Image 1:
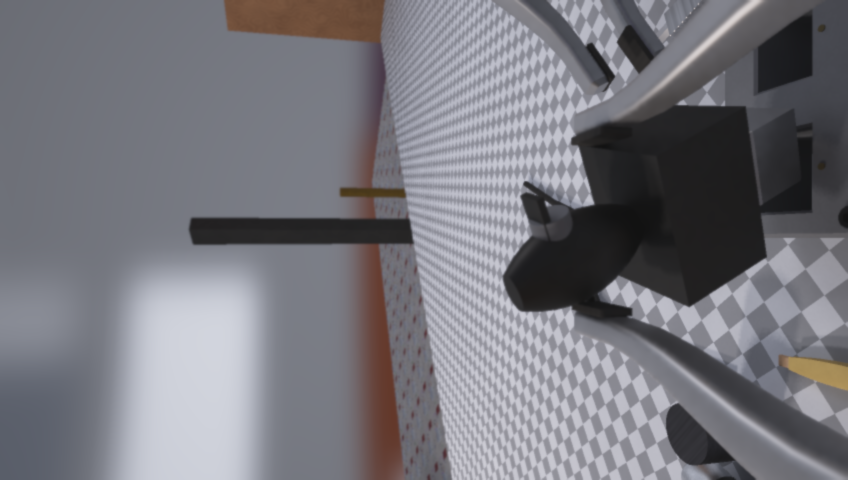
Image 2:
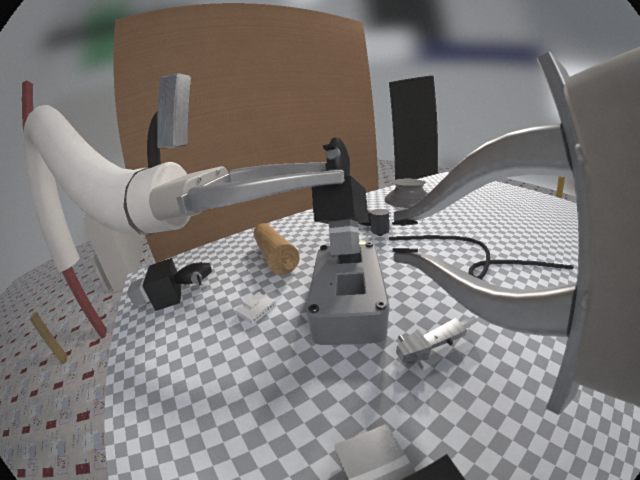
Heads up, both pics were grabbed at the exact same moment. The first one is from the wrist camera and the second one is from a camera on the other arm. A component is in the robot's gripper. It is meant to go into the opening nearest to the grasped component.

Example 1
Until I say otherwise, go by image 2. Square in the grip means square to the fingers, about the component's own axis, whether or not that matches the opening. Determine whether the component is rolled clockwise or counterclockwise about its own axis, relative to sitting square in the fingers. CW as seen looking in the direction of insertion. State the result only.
Clockwise

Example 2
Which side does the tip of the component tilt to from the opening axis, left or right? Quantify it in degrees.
0 degrees

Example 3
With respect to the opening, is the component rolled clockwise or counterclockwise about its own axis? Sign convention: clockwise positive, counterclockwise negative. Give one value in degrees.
16

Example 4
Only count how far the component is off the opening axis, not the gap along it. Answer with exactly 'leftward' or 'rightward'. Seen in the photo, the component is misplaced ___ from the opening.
leftward

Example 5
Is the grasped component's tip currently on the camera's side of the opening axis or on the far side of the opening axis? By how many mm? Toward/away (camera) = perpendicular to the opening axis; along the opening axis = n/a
9 mm to the camera's side

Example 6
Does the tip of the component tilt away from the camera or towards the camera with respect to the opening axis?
Towards

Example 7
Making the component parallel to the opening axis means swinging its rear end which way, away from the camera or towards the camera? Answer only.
Towards
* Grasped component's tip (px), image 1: [771, 141]
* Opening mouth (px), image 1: [781, 172]
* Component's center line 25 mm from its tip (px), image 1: [709, 178]
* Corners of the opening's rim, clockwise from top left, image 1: [755, 138], [809, 125], [809, 210], [755, 213]
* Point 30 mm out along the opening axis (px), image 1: [697, 169]
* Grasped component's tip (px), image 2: [346, 254]
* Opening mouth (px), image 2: [349, 255]
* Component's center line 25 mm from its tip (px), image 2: [343, 221]
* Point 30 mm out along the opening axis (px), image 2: [346, 220]
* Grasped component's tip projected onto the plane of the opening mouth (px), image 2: [346, 260]
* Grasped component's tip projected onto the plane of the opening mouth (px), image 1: [787, 142]

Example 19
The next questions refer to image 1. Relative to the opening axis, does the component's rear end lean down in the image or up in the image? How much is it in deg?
27 degrees down

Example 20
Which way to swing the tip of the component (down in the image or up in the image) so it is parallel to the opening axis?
Down

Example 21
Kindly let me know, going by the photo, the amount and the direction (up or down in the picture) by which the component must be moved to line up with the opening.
Down, 9 mm

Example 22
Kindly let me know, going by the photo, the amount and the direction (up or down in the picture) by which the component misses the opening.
Up, 9 mm

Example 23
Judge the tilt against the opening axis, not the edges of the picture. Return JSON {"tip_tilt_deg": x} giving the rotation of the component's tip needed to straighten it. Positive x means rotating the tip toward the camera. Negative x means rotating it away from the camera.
{"tip_tilt_deg": 6}

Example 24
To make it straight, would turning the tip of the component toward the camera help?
Yes
